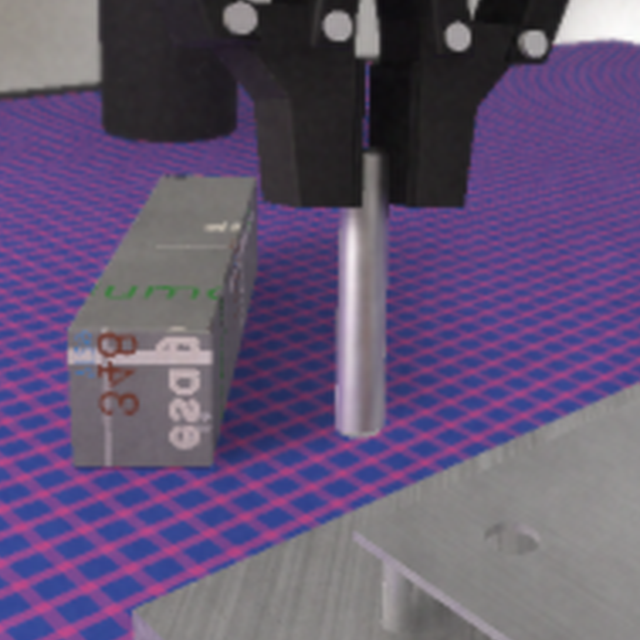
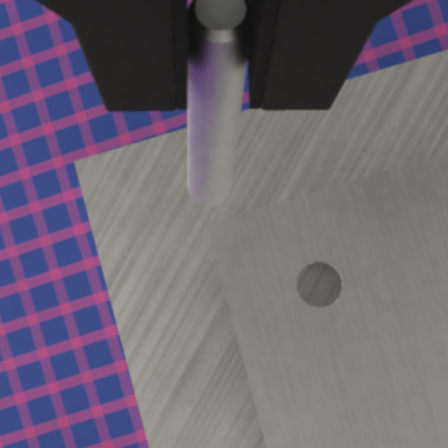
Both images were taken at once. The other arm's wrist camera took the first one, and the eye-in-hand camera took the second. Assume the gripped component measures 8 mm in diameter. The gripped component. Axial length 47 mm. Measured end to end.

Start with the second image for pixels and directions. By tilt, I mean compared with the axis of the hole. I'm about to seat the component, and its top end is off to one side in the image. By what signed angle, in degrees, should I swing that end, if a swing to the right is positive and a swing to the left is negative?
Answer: -4.9°

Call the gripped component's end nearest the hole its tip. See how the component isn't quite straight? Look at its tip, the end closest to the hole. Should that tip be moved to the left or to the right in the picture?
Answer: Right

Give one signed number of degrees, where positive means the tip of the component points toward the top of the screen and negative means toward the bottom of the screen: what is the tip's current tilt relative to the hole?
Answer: -12.4

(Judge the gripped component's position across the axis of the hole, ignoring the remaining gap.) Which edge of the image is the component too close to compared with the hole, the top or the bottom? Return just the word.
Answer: top

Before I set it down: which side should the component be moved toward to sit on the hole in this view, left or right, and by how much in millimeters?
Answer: Right, 21.8 millimeters

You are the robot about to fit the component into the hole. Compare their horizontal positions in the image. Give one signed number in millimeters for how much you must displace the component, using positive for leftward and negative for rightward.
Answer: -21.8 mm

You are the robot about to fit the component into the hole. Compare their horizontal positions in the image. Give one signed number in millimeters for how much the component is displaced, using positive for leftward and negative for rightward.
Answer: +21.8 mm
